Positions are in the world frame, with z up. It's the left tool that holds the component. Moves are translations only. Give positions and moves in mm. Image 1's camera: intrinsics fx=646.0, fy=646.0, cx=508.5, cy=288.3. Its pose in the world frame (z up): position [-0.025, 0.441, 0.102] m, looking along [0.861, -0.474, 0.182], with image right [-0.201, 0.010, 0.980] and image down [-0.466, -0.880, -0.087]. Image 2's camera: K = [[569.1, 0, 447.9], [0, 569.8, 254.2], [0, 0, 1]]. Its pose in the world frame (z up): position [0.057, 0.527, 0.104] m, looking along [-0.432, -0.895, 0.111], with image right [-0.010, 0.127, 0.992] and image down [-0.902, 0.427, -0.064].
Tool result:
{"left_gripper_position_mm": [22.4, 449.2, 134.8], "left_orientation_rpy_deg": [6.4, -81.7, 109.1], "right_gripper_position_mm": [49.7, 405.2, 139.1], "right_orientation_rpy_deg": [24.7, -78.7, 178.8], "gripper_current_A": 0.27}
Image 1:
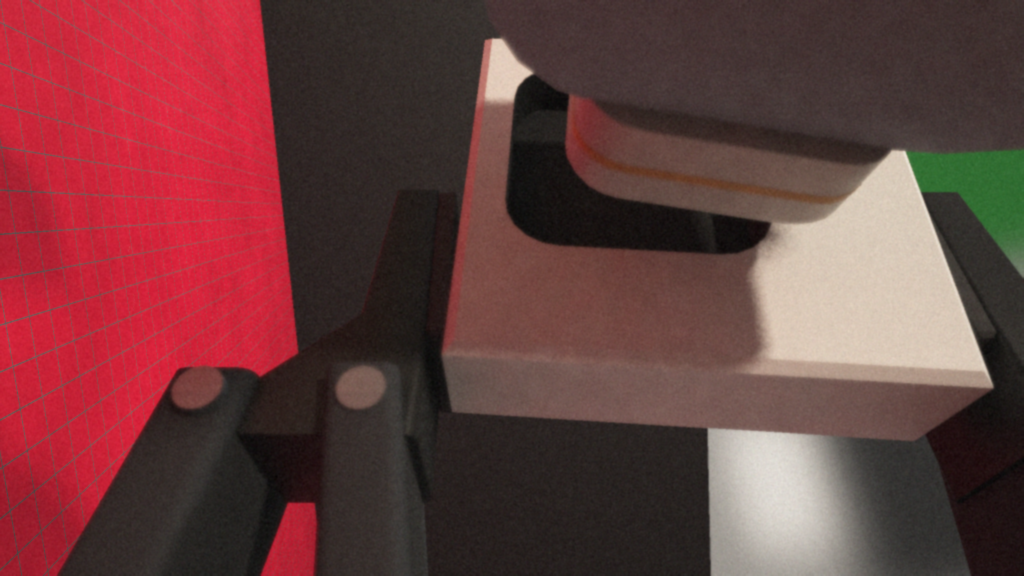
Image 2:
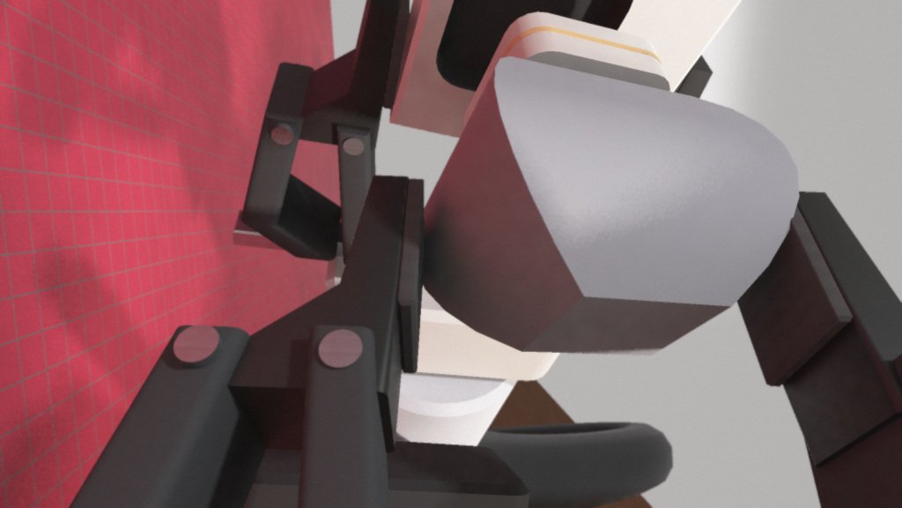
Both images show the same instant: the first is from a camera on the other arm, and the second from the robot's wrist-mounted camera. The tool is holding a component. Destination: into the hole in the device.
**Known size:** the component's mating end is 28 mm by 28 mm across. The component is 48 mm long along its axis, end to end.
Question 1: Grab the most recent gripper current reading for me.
0.27 A
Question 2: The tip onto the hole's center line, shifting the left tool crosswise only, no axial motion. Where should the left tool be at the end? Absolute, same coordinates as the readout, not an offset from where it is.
[26.6, 450.9, 130.8]
